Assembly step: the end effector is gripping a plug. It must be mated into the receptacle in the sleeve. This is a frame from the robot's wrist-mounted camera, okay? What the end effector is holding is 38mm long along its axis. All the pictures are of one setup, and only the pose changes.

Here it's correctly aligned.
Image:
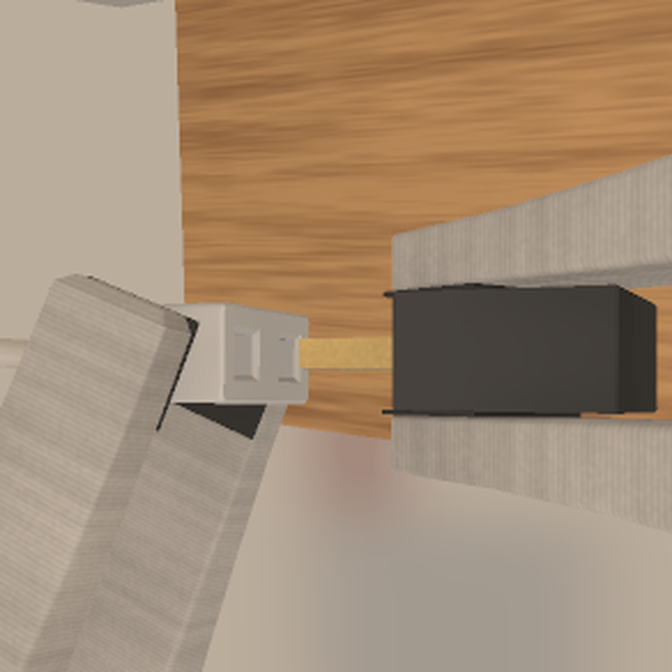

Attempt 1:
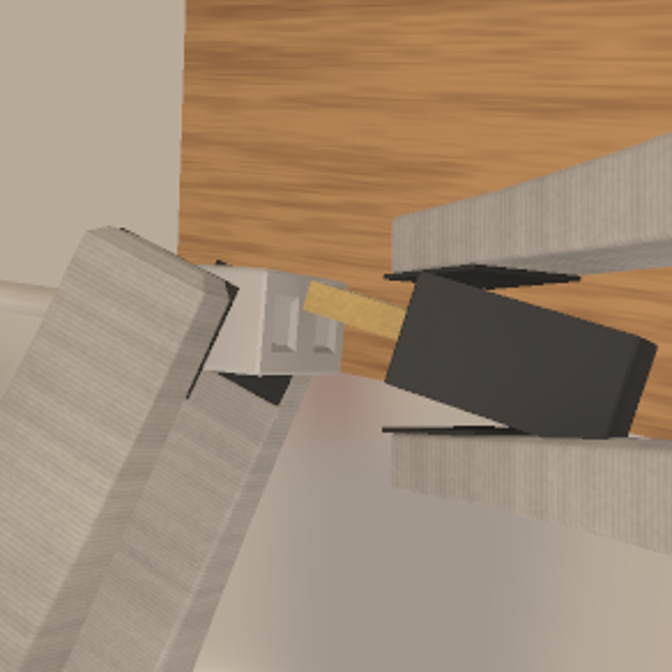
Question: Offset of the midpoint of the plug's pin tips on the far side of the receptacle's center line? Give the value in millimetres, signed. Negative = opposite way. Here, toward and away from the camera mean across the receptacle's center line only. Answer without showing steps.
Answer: 4.0
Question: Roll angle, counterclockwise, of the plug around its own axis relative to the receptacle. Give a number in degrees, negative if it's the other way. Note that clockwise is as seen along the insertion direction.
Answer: -2
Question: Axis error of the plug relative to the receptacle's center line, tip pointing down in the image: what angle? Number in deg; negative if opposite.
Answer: -13
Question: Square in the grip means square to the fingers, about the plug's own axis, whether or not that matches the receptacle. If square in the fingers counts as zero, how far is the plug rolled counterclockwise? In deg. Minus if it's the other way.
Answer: 1
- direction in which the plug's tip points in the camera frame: [-0.87, -0.30, 0.39]

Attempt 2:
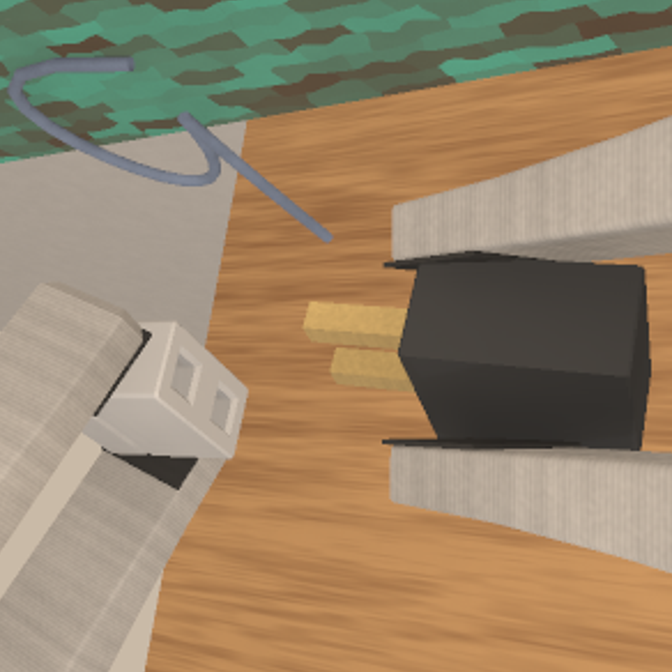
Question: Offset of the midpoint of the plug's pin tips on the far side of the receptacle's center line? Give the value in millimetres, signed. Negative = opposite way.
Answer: -14.9
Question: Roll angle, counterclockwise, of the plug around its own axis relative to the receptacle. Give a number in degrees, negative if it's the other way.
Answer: -1
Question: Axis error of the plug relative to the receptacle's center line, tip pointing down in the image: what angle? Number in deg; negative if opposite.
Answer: -5
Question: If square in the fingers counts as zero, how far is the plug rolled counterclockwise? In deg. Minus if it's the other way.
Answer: -25
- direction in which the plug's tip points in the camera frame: [-0.91, -0.09, 0.40]

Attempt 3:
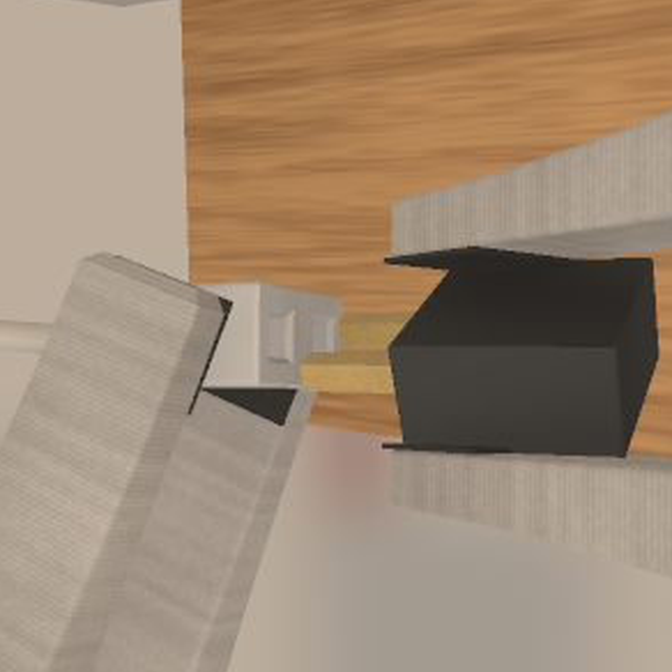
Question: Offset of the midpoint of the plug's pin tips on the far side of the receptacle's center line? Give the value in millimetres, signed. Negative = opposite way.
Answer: 2.7
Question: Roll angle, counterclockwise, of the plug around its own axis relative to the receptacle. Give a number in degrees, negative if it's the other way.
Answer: 28
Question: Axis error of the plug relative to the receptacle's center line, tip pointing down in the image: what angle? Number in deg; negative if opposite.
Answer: -1
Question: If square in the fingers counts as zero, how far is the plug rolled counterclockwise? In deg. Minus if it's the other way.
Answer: 28
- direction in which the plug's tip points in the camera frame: [-0.88, -0.01, 0.48]

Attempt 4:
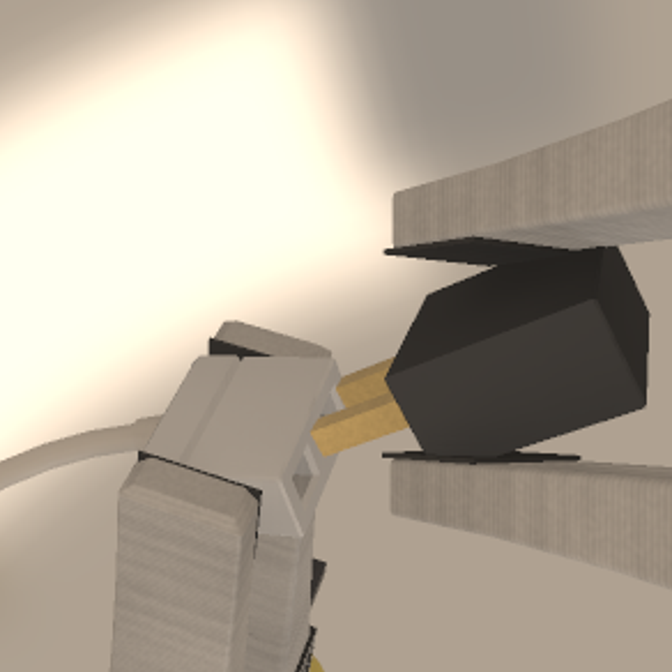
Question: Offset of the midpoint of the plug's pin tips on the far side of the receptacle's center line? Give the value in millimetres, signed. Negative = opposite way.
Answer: -14.2
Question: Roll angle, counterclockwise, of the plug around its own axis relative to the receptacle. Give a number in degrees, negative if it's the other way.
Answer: -16
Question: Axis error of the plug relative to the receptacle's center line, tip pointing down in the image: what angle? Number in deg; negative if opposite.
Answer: 21
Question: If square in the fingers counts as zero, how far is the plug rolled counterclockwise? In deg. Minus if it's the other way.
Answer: 28
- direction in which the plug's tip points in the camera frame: [-0.82, 0.34, 0.46]

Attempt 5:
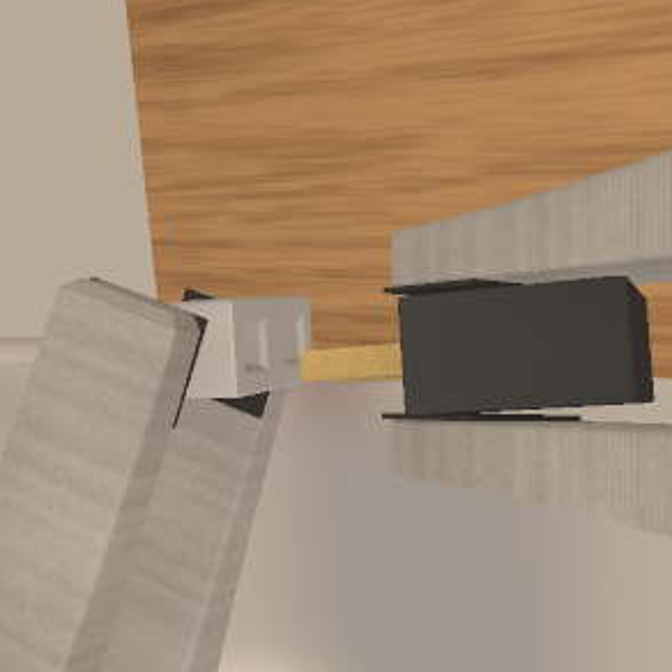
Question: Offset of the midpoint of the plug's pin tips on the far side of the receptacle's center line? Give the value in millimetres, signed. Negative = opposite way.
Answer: -3.8
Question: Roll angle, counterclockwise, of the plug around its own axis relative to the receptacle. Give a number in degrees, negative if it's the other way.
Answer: -6
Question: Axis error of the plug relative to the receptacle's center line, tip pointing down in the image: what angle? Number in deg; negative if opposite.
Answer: 3
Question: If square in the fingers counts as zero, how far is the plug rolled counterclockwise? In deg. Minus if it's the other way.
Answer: 0
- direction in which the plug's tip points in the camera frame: [-0.91, 0.08, 0.40]

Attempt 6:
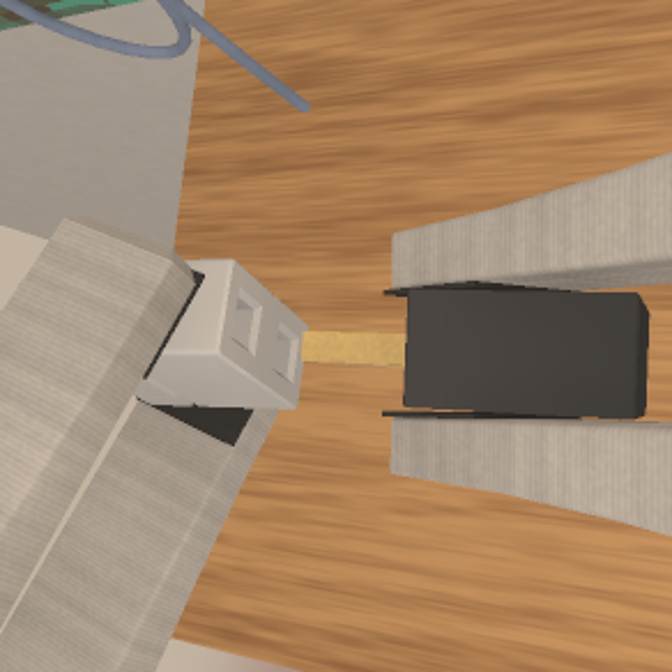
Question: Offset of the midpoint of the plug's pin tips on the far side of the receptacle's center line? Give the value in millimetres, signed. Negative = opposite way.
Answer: 2.1
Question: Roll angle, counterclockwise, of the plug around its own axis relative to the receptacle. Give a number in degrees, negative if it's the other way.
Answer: 16
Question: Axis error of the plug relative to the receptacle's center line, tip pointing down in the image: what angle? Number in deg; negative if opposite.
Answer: -2
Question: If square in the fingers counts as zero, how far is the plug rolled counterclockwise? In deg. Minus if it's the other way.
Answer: 0
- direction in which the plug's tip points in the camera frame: [-0.93, -0.03, 0.37]

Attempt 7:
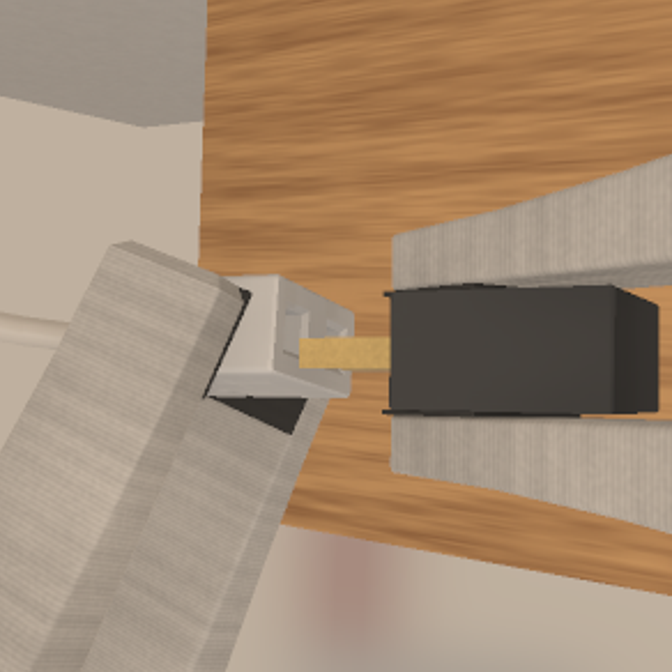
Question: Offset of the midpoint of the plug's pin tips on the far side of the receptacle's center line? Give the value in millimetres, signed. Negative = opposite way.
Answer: -2.1
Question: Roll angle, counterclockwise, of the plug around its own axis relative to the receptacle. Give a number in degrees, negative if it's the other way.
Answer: 7
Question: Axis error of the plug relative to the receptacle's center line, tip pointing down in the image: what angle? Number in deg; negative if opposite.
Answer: 0
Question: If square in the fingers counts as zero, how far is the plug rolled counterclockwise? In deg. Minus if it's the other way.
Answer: 0
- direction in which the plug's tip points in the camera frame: [-0.87, 0.01, 0.50]
